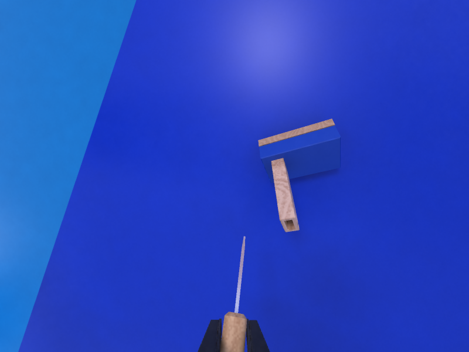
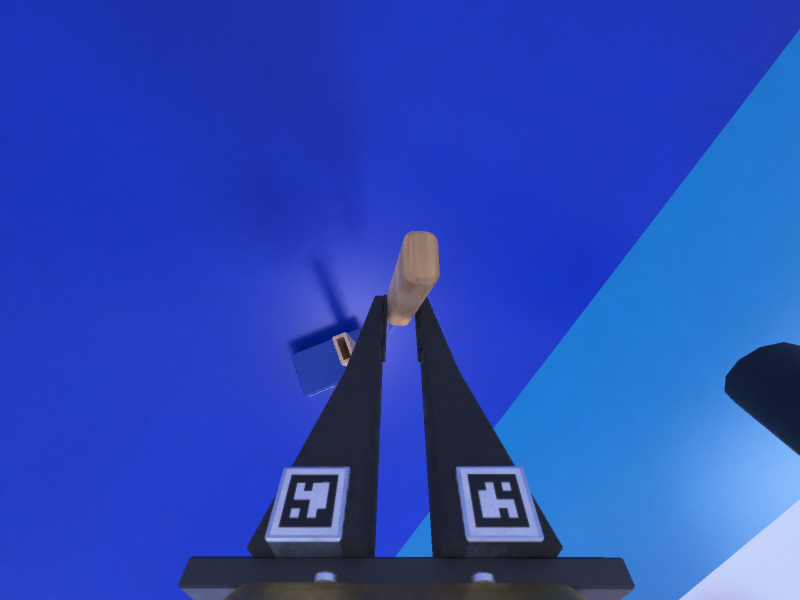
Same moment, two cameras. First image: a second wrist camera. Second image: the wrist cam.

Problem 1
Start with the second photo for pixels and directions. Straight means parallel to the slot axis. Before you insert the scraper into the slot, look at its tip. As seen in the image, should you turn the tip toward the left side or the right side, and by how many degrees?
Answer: The right side, 7 degrees
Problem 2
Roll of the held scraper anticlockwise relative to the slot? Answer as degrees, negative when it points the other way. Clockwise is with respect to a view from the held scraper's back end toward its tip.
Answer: -22
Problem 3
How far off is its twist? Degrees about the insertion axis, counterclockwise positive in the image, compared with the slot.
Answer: -22
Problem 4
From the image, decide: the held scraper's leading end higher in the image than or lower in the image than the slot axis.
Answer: higher
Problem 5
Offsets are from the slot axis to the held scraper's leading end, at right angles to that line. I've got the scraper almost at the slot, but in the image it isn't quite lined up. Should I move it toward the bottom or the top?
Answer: bottom
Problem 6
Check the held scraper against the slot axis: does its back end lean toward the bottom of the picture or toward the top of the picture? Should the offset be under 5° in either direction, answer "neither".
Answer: neither
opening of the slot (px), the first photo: (290, 225)
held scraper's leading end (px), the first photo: (244, 239)
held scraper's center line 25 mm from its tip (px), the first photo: (240, 276)
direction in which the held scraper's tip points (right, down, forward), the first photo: [0.14, -0.80, 0.59]
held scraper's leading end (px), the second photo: (389, 326)
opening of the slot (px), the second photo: (343, 348)
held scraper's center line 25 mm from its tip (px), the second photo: (394, 317)
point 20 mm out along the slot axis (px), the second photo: (338, 344)
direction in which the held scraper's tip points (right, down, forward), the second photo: [-0.12, 0.29, 0.95]
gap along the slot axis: 4.5 mm
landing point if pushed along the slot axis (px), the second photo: (389, 327)
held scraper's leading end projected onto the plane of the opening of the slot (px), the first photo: (244, 233)
